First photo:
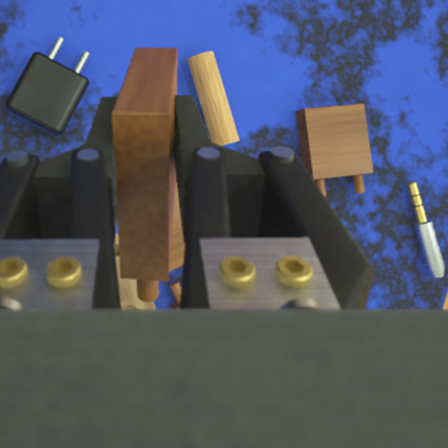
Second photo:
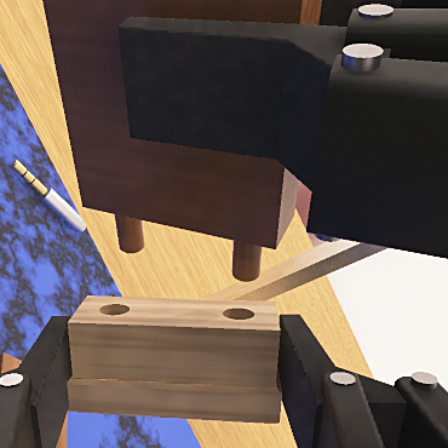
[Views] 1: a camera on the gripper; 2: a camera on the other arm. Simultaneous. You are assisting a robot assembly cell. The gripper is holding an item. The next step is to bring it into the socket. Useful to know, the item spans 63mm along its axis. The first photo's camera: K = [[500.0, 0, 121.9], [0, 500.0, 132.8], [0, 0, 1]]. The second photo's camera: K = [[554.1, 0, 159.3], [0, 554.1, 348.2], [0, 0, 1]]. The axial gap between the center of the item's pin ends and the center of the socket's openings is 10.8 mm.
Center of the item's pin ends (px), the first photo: (152, 260)
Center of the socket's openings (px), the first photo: (121, 279)
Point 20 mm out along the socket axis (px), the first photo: (142, 230)
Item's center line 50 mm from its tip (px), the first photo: (150, 119)
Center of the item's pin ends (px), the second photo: (186, 260)
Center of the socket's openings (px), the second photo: (175, 311)
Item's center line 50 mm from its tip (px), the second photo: (178, 33)
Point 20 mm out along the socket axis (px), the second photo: (175, 228)
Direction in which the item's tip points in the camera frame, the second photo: [0.07, 0.68, 0.73]
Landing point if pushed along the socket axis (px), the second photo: (186, 302)
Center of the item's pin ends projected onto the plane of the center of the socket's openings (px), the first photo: (140, 285)
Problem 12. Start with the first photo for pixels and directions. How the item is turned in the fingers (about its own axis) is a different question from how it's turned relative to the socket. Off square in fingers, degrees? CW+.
+6°
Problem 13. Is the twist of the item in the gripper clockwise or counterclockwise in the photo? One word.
clockwise
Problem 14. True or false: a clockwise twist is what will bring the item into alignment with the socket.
False
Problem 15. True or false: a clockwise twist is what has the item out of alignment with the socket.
True
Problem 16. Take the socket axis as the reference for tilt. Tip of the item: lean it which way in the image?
Left
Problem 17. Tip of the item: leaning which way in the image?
Right
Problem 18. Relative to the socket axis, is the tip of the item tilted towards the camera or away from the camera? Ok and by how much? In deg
Away, 10 degrees
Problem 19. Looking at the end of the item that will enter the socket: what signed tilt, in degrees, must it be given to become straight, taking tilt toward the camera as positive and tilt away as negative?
10°
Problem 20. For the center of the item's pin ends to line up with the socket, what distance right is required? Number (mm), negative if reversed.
-6.5
